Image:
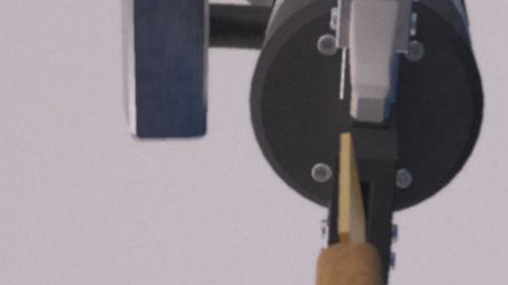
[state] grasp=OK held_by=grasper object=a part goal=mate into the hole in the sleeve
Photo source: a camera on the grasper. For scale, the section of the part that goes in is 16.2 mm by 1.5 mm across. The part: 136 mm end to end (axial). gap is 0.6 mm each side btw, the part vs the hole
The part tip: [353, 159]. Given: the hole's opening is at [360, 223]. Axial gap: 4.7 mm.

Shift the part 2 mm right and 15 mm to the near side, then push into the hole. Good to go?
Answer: Not yet. That move goes the wrong way. Twist the part 13° clockwise, as seen from its rear end. Shift the part 2 mm right and 15 mm to the far side. Then push it straight in.
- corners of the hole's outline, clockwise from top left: [356, 182], [370, 183], [364, 263], [351, 262]
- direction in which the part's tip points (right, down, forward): [-0.03, -0.47, 0.88]
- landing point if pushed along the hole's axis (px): [353, 150]
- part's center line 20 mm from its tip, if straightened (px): [350, 202]
